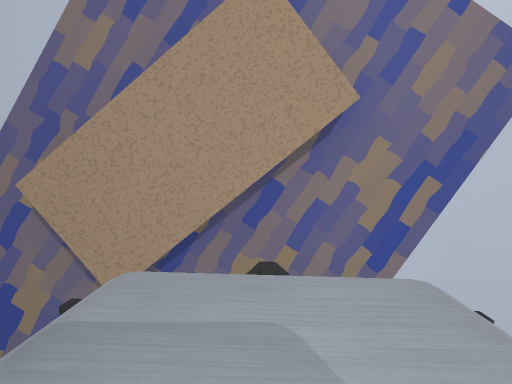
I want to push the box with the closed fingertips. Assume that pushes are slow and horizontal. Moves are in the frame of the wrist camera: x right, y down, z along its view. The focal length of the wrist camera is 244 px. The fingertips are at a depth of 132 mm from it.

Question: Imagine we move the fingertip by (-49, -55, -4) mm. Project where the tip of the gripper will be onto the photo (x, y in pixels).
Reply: (175, 168)

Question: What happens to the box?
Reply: It slides, and turns clockwise by about 20° (seen from above).
